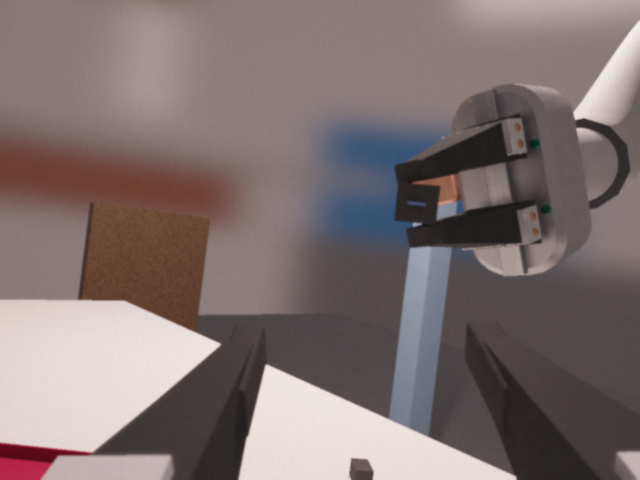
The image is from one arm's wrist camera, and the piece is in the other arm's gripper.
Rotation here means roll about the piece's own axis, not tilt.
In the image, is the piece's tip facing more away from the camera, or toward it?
toward
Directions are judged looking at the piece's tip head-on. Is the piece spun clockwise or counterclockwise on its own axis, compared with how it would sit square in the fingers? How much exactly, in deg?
clockwise, 17°
